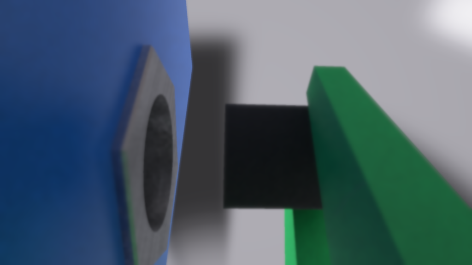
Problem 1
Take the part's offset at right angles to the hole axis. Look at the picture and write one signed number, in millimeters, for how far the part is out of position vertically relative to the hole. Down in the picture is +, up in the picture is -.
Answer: -1.2 mm

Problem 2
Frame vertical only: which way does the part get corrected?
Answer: Toward the bottom
